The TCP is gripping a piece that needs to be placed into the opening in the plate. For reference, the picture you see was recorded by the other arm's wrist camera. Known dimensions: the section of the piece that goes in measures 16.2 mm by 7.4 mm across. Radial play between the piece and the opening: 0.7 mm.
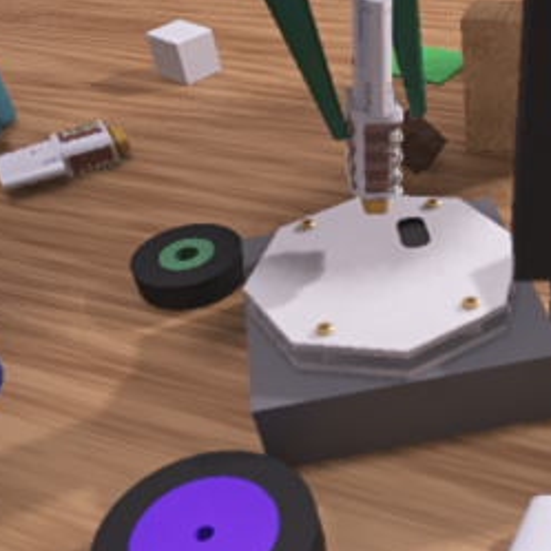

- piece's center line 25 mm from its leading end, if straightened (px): (362, 122)
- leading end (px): (373, 204)

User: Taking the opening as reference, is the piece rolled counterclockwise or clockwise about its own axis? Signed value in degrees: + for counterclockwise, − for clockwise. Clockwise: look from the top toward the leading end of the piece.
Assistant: 0

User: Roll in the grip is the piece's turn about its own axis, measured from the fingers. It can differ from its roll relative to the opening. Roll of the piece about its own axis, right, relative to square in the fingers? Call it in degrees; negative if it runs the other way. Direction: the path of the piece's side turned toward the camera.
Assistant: 1

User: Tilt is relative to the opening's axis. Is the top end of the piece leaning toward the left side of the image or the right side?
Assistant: Right side

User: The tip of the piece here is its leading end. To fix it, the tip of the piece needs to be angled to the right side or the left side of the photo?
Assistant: It needs to be angled to the right side.
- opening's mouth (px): (413, 232)
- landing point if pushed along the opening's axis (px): (379, 241)

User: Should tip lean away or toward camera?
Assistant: away

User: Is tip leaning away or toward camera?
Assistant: toward

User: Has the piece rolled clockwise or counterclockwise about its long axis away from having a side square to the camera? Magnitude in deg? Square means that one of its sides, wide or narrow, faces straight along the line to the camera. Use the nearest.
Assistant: counterclockwise, 7 degrees
